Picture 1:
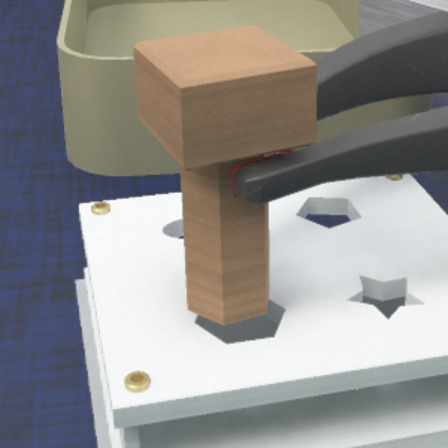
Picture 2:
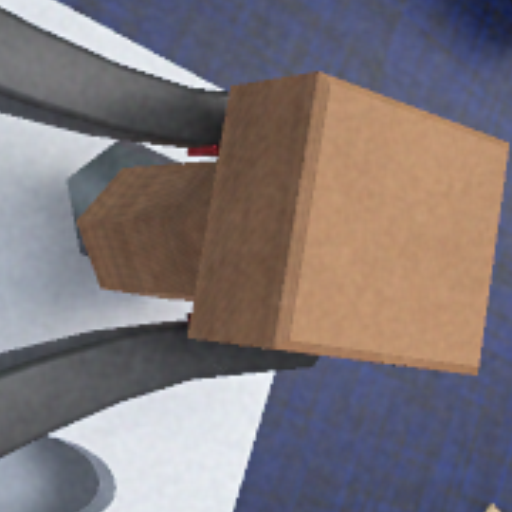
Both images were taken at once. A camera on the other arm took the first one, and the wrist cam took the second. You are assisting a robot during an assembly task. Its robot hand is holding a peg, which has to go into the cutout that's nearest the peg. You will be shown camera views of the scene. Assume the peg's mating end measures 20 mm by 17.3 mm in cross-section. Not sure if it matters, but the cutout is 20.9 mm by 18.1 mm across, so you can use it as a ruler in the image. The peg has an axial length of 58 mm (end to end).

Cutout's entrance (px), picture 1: (240, 315)
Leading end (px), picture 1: (229, 298)
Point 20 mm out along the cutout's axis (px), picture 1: (240, 237)
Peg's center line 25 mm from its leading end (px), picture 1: (226, 199)
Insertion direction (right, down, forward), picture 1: [0.00, 0.92, 0.40]
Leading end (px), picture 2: (145, 234)
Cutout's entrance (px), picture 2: (135, 207)
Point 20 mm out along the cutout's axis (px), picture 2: (207, 200)
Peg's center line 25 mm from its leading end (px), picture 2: (240, 234)
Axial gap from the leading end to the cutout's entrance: 2 mm
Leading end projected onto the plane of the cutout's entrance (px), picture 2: (137, 235)
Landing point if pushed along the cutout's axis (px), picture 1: (229, 307)
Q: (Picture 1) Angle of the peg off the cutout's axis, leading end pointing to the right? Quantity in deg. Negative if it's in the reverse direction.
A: 1
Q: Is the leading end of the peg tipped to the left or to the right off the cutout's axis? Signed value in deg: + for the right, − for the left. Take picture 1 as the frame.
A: 1
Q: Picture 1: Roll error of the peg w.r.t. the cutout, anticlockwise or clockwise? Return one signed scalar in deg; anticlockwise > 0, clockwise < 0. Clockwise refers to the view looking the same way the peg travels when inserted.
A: 10
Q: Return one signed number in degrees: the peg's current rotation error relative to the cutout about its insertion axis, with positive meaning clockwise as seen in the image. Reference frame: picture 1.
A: -10
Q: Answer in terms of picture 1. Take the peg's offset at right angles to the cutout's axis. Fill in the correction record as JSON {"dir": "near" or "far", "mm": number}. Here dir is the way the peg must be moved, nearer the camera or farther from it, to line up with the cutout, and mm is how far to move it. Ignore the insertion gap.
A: {"dir": "near", "mm": 3}
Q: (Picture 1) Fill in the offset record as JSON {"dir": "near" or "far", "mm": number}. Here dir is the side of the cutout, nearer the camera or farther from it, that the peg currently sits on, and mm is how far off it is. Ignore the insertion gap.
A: {"dir": "far", "mm": 3}
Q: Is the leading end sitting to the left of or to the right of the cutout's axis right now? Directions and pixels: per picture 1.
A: Left
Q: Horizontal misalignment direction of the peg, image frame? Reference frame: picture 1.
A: left
